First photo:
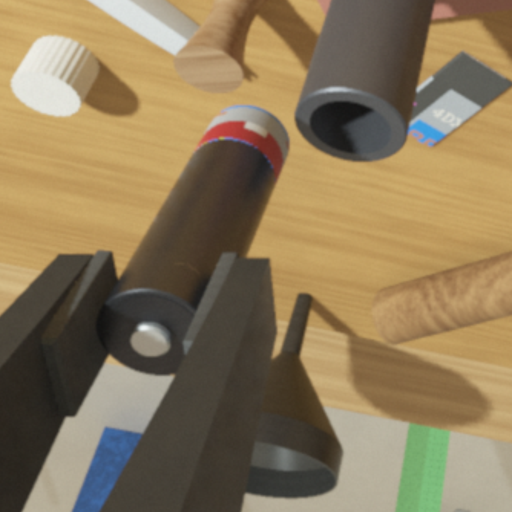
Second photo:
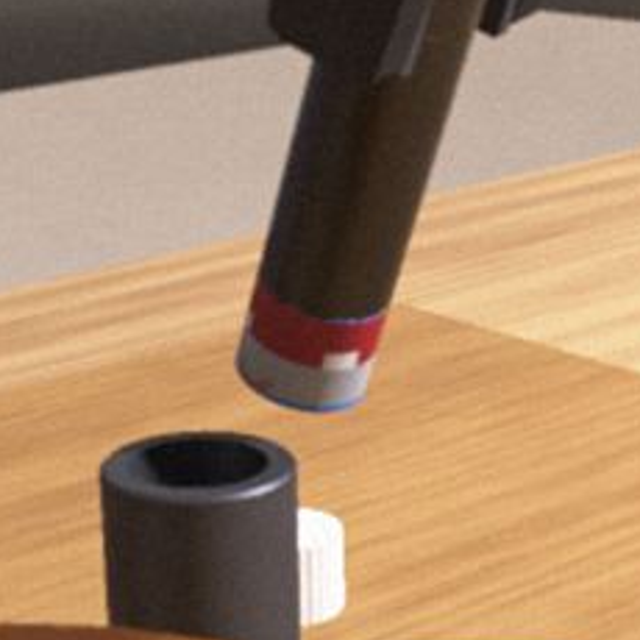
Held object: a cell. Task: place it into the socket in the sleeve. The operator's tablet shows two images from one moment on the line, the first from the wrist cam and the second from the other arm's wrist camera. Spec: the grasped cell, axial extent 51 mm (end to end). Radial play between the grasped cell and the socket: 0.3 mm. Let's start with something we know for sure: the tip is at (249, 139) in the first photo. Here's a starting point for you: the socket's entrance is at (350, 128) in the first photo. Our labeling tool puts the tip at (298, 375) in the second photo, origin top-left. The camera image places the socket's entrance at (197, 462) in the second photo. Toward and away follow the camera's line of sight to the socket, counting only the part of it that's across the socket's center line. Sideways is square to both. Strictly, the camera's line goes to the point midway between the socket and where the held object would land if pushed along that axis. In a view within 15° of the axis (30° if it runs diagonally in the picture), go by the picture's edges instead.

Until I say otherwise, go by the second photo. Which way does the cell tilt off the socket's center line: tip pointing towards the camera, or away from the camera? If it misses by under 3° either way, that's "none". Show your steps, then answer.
If it were straight, the cell would be seen about 72° from end-on
It's seen about 56° from end-on
Its rear end leans 72 - 56 = 16° towards the camera, so its tip points away from the camera
Answer: away
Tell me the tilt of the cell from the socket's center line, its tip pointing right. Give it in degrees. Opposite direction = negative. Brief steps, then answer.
Tip at (298, 375)
30 mm back along its center line: (367, 131)
If it were straight, that would be at (293, 98)
The difference has a component of 69.8 px right
At about 10.01 px/mm, that's 69.8 / 10.01 = 7.0 mm
Its rear end leans asin(7.0 / 30) = 13° that way, so its tip points left
Answer: -13
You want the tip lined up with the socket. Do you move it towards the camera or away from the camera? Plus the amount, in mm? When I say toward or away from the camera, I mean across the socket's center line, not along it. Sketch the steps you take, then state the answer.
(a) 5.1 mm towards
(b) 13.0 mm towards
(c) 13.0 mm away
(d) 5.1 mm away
The second photo: tip at (298, 375), socket at (197, 462)
The first photo: tip at (249, 139), socket at (350, 128)
Let g be the gap along the axis, d the offset away from the second photo's camera, and s the offset to the right in the second photo
s ≈ 10.9 mm
In the second photo it looks 9.1 mm out along the axis: 0.94 g + 0.35 d - 0.01 s = 9.1
In the first photo it looks -16.5 mm across the axis (right is positive): -0.6 d - 0.8 s = -16.5
Solving: g = 5.0 mm, d = 13.0 mm
Answer: b
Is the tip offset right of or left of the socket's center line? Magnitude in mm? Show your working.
Tip at (298, 375), socket at (197, 462)
Gap along the axis ≈ 4.9 mm
Pushed straight in, it lands at (299, 418)
Its miss has a component of 103.2 px right
Scale that way ≈ 9.47 px/mm
Offset = 103.2 / 9.47 = 10.9 mm
Answer: right, 10.9 mm
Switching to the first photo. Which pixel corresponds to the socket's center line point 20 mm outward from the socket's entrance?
(326, 220)
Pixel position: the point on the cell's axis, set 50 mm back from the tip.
(152, 335)
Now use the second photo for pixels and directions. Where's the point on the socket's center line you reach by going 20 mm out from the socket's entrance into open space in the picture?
(190, 275)
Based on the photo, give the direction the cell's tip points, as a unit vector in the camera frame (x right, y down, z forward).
[-0.15, 0.78, 0.60]
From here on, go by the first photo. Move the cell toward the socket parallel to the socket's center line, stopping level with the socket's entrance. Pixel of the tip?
(257, 118)
